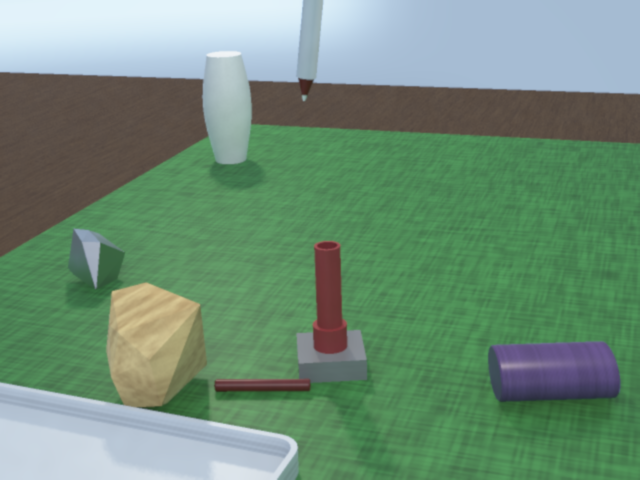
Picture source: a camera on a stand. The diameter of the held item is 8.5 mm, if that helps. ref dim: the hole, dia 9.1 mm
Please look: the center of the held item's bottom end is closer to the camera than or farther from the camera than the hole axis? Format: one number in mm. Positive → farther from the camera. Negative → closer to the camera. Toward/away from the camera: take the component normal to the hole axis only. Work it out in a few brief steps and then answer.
Lower end at (304, 100), hole at (327, 245)
Gap along the axis ≈ 63.2 mm
Pushed straight in, it lands at (309, 240)
Its miss has a component of 5.8 px farther from the camera
Scale that way ≈ 0.8 px/mm
Offset = 5.8 / 0.8 = 7.2 mm
Answer: 7.2
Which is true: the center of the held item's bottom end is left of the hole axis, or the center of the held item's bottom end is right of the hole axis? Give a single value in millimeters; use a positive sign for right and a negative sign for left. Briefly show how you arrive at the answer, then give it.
Lower end at (304, 100), hole at (327, 245)
Gap along the axis ≈ 63.2 mm
Pushed straight in, it lands at (309, 240)
Its miss has a component of 17.5 px left
Scale that way ≈ 2.25 px/mm
Offset = 17.5 / 2.25 = 7.8 mm
Answer: -7.8
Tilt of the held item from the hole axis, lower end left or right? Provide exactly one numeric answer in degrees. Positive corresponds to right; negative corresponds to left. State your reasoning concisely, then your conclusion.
Lower end at (304, 100)
30 mm back along its center line: (310, 29)
If it were straight, that would be at (301, 29)
The difference has a component of 9.3 px right
At about 2.43 px/mm, that's 9.3 / 2.43 = 3.8 mm
Its top leans asin(3.8 / 30) = 7° that way, so its lower end points left
Answer: -7
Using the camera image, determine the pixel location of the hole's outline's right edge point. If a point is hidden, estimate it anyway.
(337, 245)
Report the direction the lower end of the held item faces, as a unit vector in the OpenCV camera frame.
[-0.09, 0.92, 0.37]
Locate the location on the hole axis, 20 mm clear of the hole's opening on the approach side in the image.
(325, 202)
